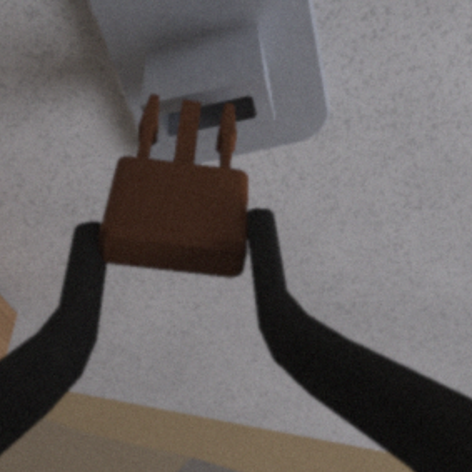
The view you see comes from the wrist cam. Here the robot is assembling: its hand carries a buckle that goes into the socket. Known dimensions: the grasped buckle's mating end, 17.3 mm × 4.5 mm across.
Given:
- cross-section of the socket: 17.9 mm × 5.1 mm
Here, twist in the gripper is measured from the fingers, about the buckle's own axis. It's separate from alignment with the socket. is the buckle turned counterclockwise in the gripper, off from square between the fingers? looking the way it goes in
no
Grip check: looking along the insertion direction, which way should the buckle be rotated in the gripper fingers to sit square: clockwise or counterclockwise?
Counterclockwise
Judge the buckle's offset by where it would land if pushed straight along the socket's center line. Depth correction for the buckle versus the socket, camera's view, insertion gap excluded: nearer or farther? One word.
farther
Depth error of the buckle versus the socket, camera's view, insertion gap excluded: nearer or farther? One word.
nearer
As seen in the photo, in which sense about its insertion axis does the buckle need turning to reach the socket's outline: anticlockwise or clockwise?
anticlockwise
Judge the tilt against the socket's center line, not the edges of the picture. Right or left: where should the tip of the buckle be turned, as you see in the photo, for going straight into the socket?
left
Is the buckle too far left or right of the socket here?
left
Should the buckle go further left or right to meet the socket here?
right
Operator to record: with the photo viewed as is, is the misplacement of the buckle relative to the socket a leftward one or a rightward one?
Leftward
